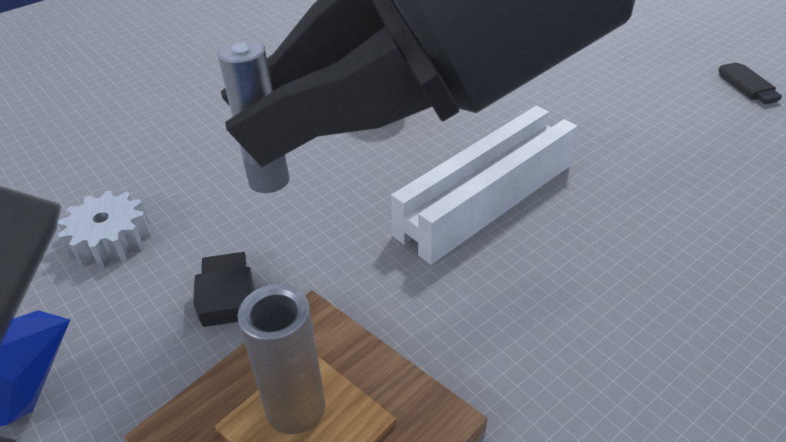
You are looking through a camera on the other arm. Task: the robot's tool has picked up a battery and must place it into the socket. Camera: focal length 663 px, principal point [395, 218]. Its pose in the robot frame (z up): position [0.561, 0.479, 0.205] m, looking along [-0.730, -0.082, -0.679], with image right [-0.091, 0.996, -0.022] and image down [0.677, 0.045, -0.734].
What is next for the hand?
Swing the battery's top 2° nearer to the camera, pivoting on its bottom. Move the battery 7.8 mm to the left and 30.1 mm nearer to the camera. Then slide it straight in.
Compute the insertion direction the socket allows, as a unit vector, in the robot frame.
[0.00, 0.00, -1.00]
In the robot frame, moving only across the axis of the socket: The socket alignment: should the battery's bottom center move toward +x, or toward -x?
+x
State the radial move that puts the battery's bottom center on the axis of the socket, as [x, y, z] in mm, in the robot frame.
[30.9, 3.6, 0.0]
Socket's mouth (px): [273, 310]
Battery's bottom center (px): [269, 181]
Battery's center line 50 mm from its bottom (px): [240, 49]
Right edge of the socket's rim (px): [296, 304]
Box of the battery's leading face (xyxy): [248, 169, 289, 194]
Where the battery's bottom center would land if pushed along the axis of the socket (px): [282, 246]
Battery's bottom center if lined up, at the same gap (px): [258, 243]
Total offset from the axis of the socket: 31.1 mm
